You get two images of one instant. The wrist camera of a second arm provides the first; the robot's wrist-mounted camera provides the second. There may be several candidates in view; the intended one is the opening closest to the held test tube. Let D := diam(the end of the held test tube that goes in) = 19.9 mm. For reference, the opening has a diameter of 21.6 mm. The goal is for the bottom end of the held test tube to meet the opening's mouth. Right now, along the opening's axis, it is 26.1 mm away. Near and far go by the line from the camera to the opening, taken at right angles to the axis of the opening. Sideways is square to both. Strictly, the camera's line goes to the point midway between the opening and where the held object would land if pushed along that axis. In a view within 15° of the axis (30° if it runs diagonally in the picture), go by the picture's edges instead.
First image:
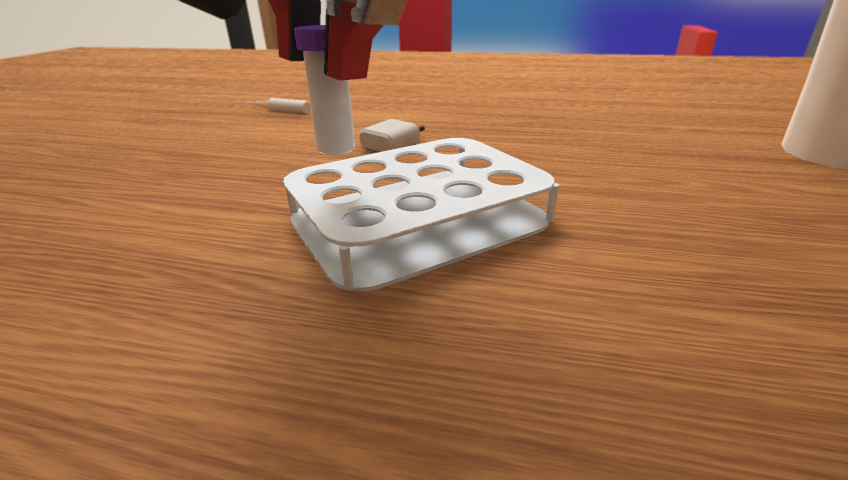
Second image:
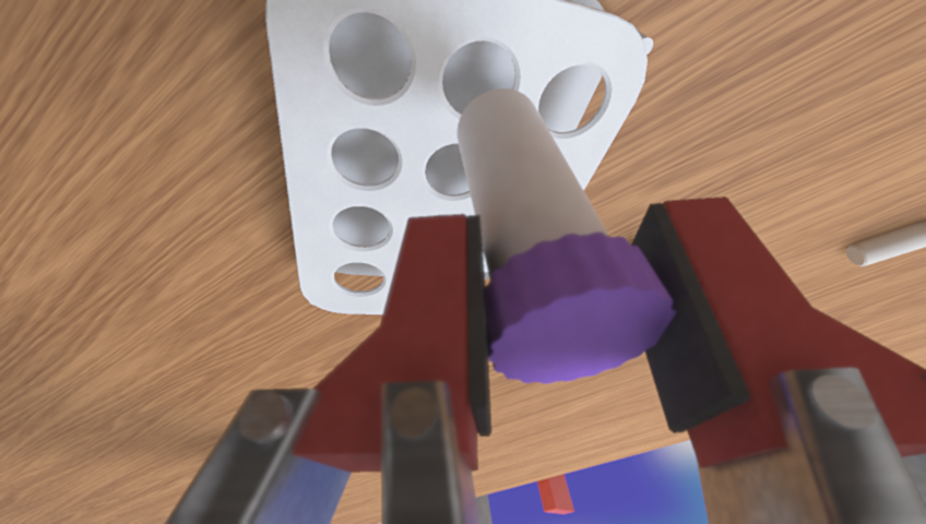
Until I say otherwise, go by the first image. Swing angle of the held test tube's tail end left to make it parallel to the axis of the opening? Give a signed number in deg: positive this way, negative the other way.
0
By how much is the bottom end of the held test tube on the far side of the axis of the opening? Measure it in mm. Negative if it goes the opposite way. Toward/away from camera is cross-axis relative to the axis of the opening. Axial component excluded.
0
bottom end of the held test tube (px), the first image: (336, 149)
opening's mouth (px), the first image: (341, 194)
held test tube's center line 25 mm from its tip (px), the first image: (330, 100)
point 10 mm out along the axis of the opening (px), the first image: (339, 177)
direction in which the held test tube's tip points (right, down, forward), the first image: [0.02, 0.86, 0.51]
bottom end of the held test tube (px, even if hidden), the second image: (497, 128)
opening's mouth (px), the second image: (479, 83)
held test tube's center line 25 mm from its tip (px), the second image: (521, 192)
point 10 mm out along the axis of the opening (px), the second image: (485, 99)
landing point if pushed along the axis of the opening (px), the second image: (480, 84)
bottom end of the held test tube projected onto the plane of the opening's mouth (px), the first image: (341, 193)
